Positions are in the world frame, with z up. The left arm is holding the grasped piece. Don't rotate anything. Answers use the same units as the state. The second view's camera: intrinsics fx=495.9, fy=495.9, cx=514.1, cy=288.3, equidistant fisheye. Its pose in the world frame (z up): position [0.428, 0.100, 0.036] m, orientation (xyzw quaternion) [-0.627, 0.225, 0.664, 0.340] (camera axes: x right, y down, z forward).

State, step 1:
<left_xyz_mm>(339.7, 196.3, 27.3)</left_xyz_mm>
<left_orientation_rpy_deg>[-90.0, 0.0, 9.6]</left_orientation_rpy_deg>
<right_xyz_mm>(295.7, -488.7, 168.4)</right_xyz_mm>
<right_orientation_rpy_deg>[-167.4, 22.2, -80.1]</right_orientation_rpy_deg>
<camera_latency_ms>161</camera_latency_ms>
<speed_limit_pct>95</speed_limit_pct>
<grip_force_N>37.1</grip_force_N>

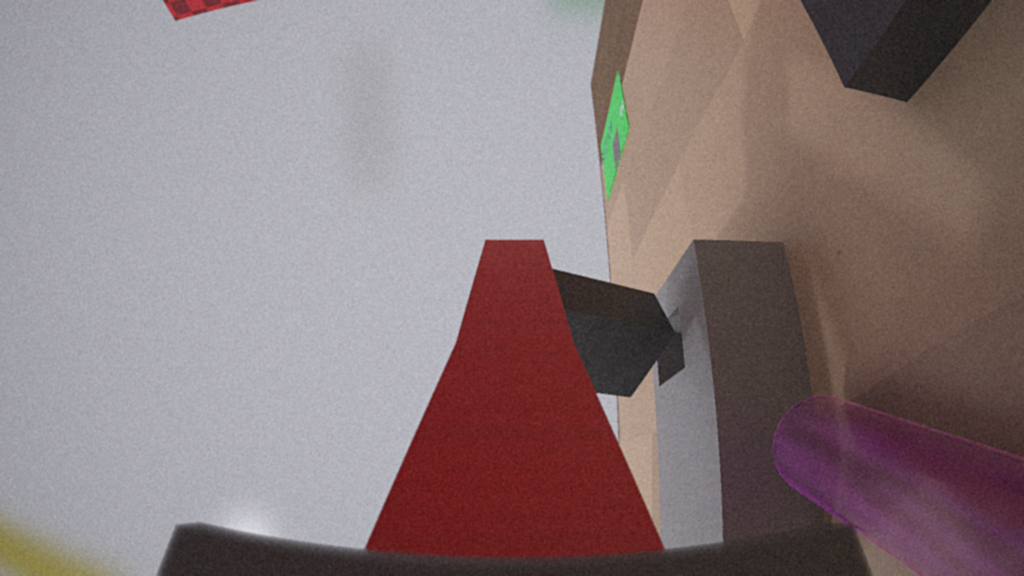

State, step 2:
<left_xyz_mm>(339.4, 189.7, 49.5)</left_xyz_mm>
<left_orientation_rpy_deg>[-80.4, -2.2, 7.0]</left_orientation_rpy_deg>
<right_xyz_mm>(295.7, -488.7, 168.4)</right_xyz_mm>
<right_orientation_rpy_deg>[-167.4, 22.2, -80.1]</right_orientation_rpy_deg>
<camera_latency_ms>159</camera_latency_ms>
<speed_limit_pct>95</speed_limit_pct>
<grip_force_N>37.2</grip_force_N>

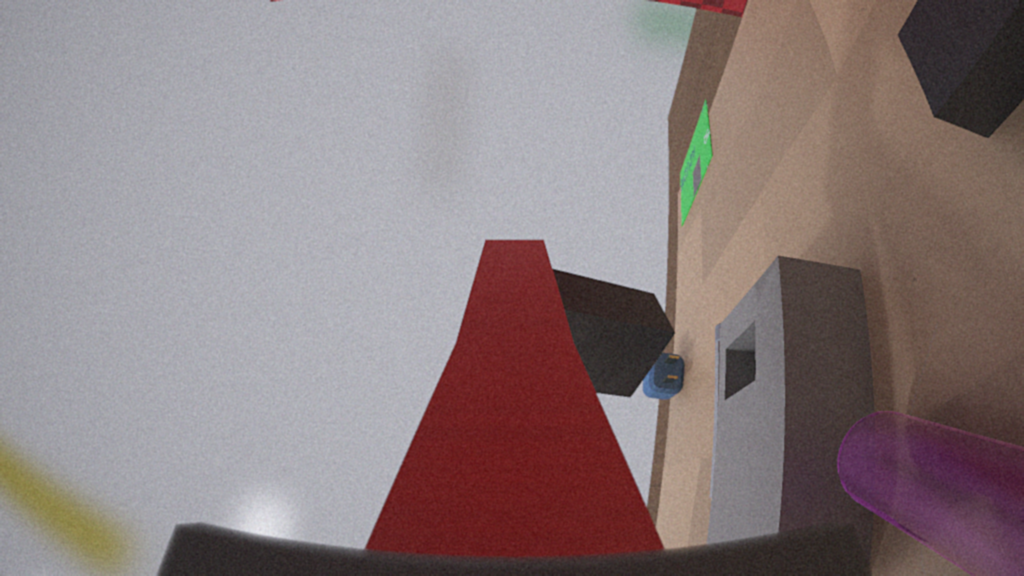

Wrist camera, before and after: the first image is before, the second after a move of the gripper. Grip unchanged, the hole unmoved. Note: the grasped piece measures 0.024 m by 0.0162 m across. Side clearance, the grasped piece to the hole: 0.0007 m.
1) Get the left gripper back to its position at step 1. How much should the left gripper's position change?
(0.3, 6.6, -22.2)
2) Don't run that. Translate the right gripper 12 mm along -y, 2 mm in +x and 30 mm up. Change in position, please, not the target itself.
(2.0, -12.0, 30.0)
